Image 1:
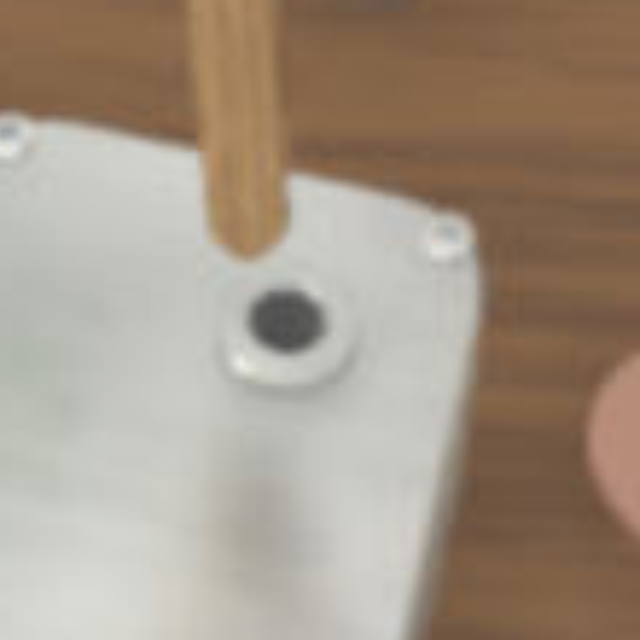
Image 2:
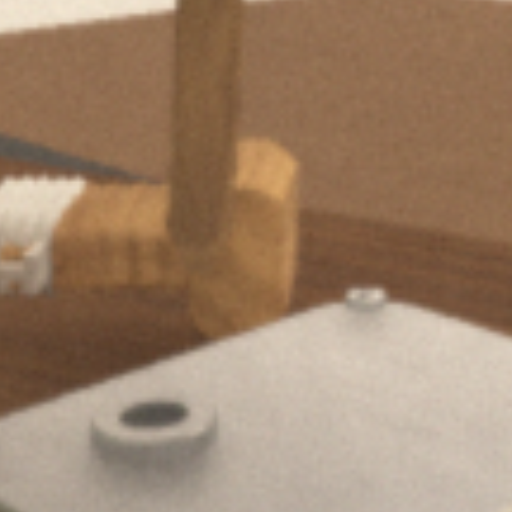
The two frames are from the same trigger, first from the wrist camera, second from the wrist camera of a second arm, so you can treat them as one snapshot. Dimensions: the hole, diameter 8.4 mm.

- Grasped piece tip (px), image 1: (249, 248)
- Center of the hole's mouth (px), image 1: (287, 318)
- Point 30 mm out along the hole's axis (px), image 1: (292, 133)
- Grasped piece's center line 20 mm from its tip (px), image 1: (242, 121)
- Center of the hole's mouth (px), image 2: (153, 413)
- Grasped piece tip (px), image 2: (198, 267)
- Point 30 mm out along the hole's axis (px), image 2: (148, 174)
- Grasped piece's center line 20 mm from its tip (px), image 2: (205, 106)
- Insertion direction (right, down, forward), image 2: [0.00, 0.99, 0.11]
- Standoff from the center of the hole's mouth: 17.8 mm
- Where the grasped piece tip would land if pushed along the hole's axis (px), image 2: (200, 407)
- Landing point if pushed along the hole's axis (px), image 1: (249, 353)
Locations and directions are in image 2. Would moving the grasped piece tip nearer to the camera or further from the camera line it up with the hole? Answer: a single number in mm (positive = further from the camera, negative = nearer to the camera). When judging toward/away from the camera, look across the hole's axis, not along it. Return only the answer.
-1.0
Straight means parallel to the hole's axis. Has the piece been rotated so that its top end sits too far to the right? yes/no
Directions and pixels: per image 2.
yes
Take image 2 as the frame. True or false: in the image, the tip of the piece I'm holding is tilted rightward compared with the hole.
False
